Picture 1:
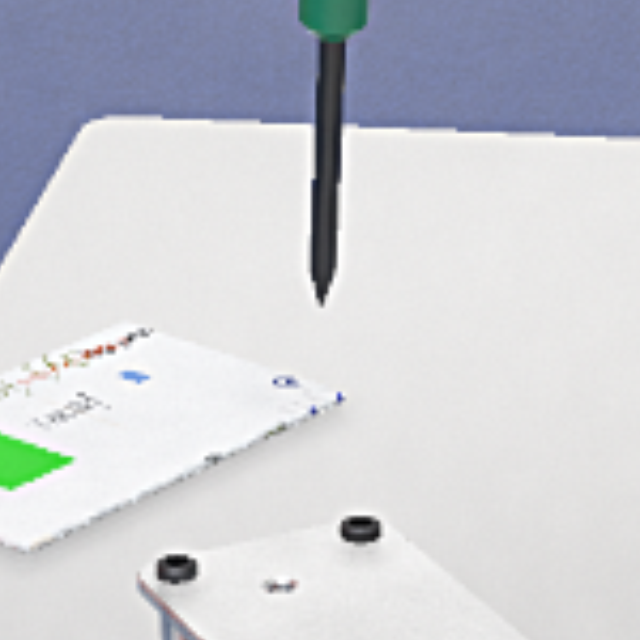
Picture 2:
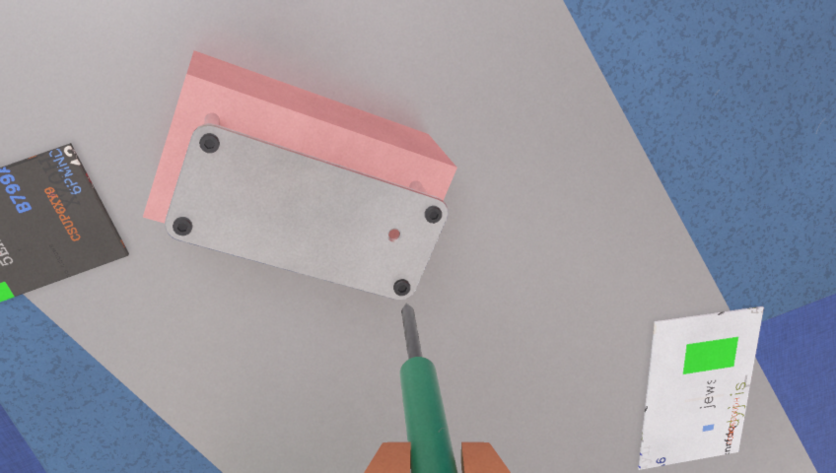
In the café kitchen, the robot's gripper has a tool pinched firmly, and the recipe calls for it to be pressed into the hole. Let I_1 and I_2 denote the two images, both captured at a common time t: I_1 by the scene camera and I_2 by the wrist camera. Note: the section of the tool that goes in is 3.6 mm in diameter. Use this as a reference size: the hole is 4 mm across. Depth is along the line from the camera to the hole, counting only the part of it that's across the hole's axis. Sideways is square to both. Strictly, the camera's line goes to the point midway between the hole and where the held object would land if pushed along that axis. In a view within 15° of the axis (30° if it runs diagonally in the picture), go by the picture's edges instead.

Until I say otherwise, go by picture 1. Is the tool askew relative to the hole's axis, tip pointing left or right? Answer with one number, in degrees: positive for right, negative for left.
-3
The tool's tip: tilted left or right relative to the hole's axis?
left
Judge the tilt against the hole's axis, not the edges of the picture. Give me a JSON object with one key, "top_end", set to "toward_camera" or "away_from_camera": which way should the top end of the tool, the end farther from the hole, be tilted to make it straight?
{"top_end": "away_from_camera"}
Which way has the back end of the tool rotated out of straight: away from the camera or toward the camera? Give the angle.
Toward the camera, 9°
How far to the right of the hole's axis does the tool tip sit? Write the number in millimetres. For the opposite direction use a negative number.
6.0
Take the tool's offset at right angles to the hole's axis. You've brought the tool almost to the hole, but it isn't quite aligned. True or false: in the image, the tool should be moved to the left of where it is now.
True
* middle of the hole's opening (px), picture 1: (279, 585)
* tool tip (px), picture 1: (321, 305)
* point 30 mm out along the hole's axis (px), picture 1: (276, 381)
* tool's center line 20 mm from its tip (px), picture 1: (326, 169)
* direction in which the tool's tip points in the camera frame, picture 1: [-0.07, 0.80, 0.60]
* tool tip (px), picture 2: (406, 303)
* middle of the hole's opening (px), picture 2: (394, 235)
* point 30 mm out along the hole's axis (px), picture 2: (413, 273)
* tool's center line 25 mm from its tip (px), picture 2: (412, 342)
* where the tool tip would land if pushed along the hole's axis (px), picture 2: (382, 247)
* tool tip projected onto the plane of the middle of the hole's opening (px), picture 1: (323, 584)
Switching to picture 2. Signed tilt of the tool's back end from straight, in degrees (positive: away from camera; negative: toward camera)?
-7°
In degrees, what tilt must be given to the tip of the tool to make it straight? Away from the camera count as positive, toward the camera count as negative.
-7°
